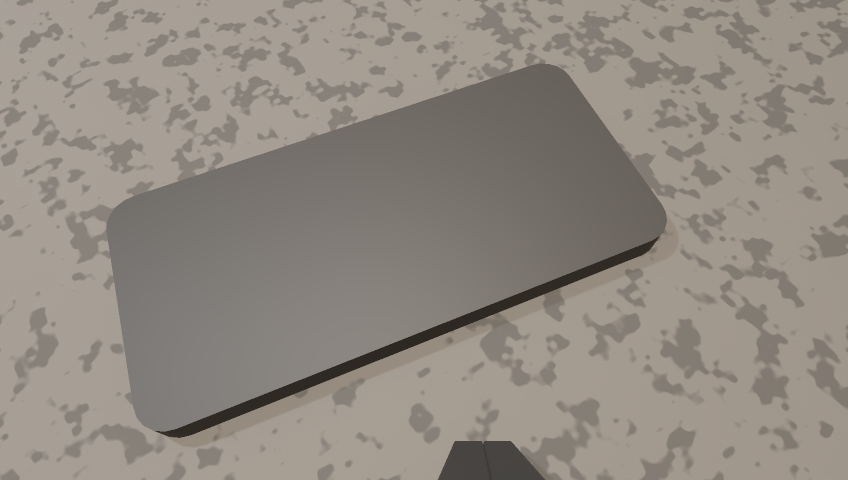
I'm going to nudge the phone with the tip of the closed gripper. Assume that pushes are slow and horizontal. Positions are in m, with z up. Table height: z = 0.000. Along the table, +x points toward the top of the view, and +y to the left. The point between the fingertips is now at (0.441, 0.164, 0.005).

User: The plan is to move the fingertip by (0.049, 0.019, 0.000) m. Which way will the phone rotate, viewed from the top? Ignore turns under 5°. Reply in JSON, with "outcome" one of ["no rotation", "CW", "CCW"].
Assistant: {"outcome": "no rotation"}

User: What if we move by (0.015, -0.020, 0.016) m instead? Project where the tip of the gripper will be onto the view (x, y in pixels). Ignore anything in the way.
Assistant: (568, 377)
